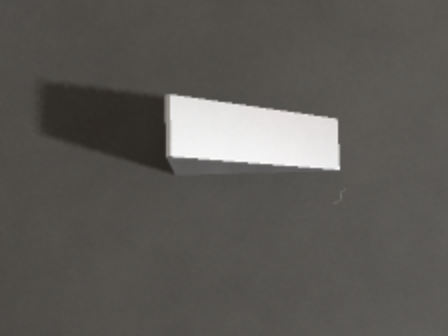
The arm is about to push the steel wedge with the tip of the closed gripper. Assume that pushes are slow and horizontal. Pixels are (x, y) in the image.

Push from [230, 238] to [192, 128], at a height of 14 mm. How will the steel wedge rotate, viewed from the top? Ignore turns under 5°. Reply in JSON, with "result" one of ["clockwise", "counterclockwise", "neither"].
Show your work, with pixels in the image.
In the image, it goes mostly up.
The center of mass is at [233, 140].
The push's line passes left of the center of mass.
Pushing up, left of the center of mass, turns it clockwise.
Answer: {"result": "clockwise"}
